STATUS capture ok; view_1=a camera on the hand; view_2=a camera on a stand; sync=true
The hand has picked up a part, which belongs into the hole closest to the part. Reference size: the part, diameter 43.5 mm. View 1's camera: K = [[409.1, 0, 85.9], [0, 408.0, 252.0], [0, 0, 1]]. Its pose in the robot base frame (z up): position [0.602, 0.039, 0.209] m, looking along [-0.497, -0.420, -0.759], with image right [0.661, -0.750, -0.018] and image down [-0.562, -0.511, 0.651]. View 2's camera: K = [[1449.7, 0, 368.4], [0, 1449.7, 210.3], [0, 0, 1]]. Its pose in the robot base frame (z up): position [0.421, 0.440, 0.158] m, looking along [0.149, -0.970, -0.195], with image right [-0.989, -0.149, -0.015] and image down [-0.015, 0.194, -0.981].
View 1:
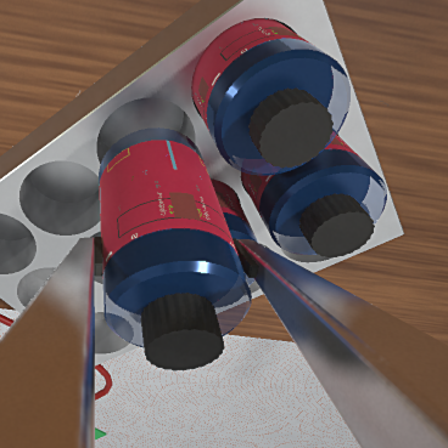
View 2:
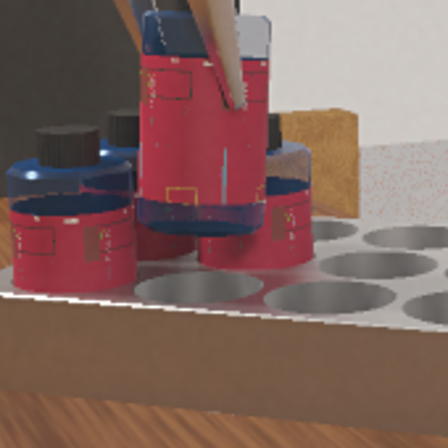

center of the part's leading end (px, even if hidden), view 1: [149, 172]
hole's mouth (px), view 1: [145, 146]
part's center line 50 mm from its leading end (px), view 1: [166, 257]
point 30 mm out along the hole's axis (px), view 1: [152, 180]
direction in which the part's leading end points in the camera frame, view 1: [0.00, -0.71, 0.70]
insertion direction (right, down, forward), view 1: [0.02, -0.65, 0.76]
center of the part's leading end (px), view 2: [200, 227]
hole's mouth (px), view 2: [199, 286]
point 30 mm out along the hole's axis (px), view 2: [195, 202]
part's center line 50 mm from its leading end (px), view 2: [205, 83]
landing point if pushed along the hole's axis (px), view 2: [202, 286]
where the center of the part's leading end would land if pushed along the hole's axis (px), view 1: [145, 149]

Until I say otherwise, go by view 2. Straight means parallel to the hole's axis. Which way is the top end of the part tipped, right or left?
It's tipped right.

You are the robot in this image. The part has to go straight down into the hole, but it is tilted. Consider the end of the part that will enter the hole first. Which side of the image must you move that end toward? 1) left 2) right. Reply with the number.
2

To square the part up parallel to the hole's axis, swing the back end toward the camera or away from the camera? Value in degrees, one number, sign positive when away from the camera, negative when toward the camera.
-3.2

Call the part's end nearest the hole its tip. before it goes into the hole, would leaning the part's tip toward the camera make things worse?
yes

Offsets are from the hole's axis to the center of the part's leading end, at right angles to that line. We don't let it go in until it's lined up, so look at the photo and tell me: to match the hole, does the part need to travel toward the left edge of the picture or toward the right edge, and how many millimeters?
Toward the left edge, 1 mm

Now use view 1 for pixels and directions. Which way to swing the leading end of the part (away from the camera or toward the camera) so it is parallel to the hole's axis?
away

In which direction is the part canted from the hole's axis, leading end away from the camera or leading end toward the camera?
toward
